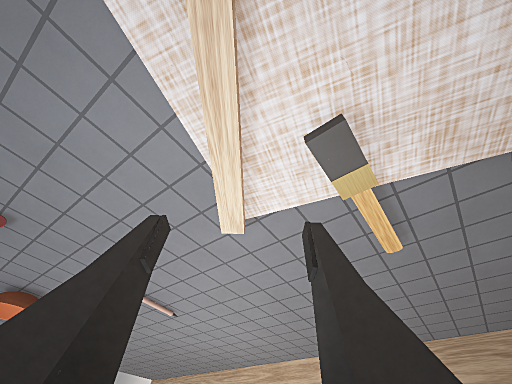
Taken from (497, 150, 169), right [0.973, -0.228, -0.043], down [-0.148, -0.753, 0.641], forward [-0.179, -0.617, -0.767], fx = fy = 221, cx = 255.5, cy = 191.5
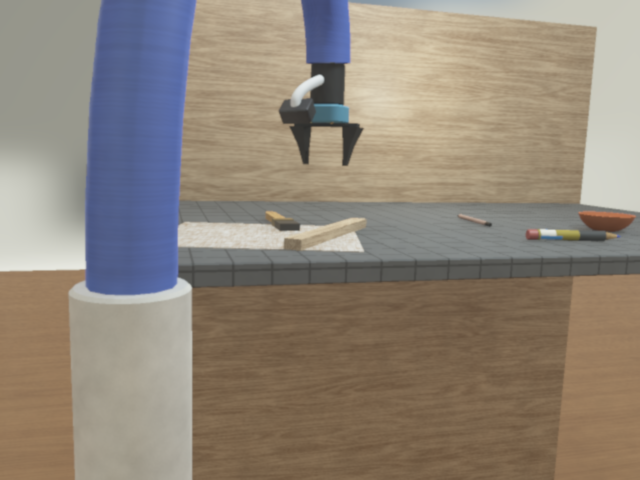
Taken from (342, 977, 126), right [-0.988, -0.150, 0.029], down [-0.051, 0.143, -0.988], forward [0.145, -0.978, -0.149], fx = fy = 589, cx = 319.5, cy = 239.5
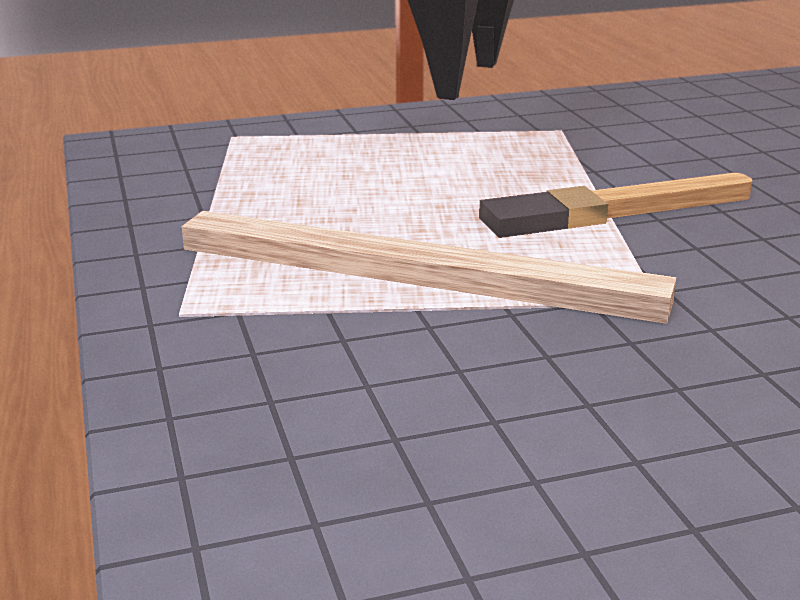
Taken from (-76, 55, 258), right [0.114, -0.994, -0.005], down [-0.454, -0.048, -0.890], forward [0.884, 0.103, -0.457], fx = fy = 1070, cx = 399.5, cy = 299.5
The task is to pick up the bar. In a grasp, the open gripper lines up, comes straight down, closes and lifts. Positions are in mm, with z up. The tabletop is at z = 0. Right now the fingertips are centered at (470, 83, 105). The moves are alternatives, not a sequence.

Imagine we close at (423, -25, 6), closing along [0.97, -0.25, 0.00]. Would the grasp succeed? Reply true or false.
true

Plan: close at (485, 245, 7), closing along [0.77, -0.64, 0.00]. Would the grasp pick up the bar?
No.

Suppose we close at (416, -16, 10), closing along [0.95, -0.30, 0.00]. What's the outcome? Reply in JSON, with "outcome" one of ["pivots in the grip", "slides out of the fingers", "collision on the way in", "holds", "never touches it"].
{"outcome": "holds"}

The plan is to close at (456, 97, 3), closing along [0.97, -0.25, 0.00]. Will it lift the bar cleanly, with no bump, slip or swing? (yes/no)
yes

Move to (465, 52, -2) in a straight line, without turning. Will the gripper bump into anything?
Yes.

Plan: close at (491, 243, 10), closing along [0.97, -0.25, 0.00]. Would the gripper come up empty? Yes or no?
No

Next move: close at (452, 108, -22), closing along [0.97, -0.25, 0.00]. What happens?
A finger hits the table on the way in.

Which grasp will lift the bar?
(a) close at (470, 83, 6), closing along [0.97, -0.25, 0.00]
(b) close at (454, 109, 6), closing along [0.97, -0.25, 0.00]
(b)

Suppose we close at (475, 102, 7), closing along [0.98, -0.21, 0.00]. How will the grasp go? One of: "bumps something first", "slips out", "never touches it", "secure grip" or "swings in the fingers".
bumps something first

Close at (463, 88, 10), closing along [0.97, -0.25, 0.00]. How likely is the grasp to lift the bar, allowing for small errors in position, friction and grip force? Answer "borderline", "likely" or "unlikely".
likely
